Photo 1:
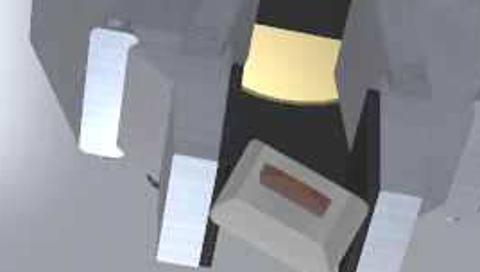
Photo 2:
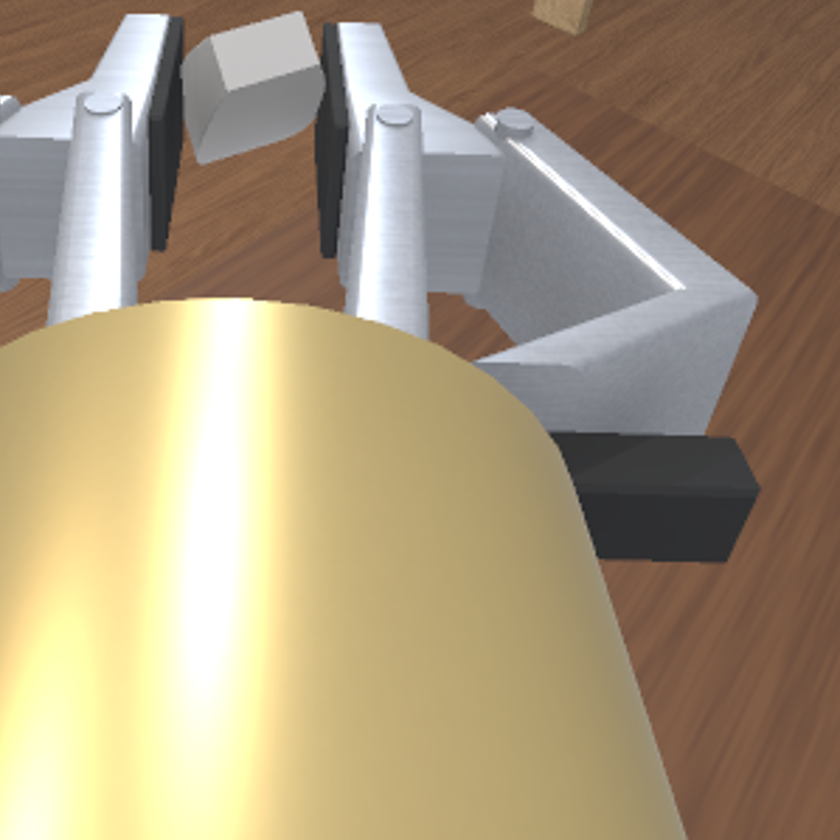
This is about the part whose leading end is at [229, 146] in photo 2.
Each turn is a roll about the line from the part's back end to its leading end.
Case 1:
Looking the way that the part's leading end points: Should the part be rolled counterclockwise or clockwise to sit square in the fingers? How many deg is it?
Clockwise, 20 degrees

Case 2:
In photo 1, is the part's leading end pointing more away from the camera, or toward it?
Toward
